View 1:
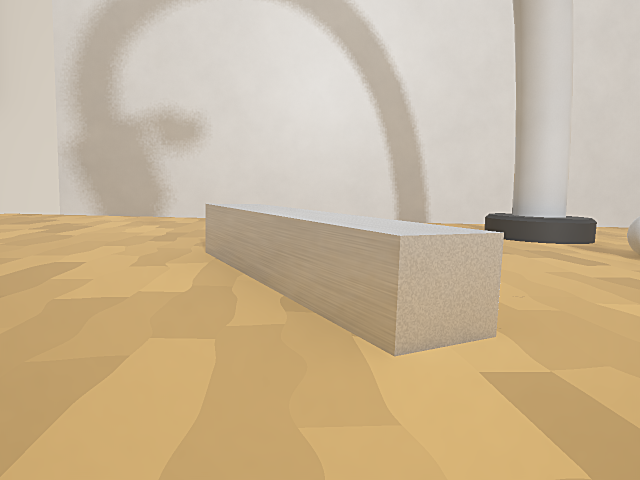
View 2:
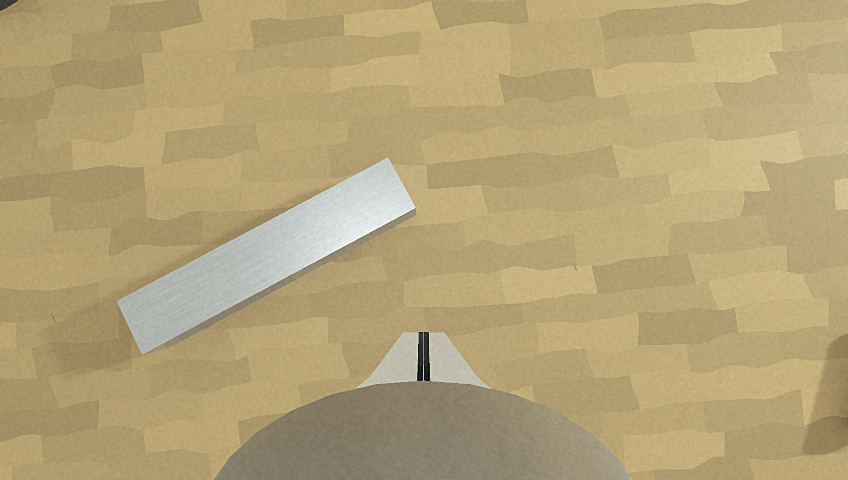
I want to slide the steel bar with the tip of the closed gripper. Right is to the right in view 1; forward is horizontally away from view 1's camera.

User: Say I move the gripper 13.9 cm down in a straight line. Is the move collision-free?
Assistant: No
